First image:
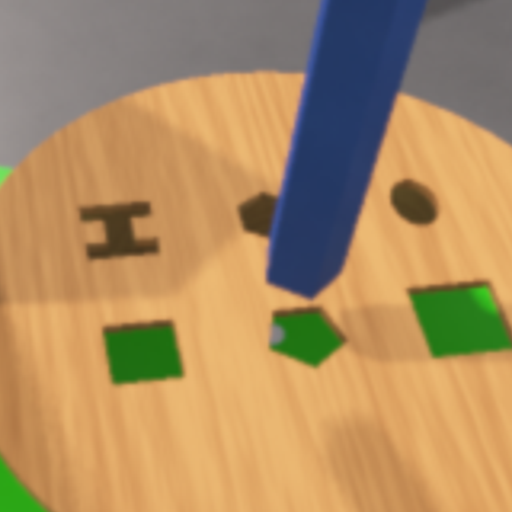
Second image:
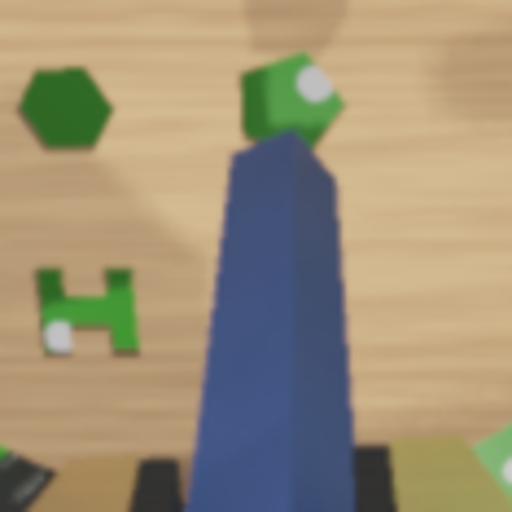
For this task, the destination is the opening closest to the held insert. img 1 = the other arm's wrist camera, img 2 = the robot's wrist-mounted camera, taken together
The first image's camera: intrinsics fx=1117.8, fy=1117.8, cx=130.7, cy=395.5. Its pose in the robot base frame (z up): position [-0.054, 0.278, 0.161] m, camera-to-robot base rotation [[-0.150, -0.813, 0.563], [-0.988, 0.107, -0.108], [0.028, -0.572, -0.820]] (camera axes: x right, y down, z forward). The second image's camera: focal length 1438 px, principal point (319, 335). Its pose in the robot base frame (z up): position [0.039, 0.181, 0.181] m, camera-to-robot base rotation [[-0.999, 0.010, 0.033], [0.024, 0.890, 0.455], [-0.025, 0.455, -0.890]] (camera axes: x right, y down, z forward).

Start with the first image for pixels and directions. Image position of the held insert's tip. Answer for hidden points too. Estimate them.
(299, 270)

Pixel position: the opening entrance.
(305, 334)

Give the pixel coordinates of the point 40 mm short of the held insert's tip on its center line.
(358, 46)

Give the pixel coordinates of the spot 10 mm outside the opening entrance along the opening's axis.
(315, 292)

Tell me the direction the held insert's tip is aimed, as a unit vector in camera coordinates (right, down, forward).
[-0.04, 0.54, 0.84]

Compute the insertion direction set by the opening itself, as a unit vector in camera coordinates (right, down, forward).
[-0.03, 0.57, 0.82]

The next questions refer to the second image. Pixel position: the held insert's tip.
(280, 180)

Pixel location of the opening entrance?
(288, 106)

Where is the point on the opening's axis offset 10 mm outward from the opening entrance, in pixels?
(284, 136)

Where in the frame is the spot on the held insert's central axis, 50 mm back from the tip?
(272, 424)

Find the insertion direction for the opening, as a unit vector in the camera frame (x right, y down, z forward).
[0.02, -0.46, 0.89]

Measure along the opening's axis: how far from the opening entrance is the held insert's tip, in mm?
14.9 mm

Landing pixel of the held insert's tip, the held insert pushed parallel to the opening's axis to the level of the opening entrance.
(286, 133)

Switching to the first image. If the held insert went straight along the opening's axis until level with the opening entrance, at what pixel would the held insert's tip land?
(285, 334)

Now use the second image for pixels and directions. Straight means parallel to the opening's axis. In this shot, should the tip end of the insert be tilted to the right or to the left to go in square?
It should be tilted to the right.

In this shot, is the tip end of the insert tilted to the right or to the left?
It's tilted to the left.

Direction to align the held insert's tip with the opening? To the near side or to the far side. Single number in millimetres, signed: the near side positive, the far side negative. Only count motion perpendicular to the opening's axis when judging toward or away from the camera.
3.1
